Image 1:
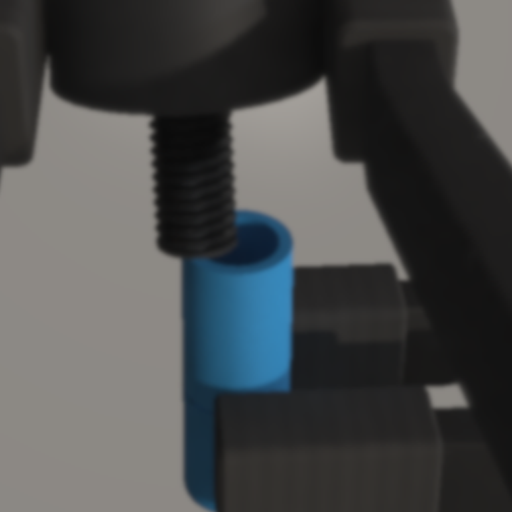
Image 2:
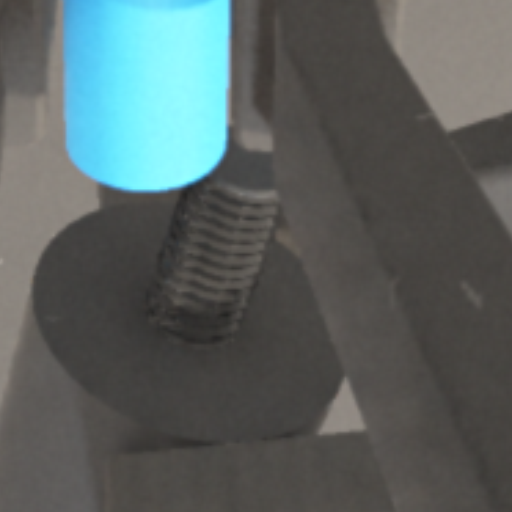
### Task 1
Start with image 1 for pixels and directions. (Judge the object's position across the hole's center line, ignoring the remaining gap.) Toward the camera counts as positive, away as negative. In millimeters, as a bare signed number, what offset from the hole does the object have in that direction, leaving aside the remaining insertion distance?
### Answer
7.8
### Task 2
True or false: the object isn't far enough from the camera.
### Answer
True
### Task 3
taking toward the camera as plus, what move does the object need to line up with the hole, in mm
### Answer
-7.8 mm
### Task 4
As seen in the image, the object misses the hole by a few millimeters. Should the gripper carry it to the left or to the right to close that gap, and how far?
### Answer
To the right, 3.9 mm
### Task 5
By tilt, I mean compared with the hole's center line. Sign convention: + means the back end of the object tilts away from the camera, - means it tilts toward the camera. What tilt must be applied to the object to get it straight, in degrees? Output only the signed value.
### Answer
-14
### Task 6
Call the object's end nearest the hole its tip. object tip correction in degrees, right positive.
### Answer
-3
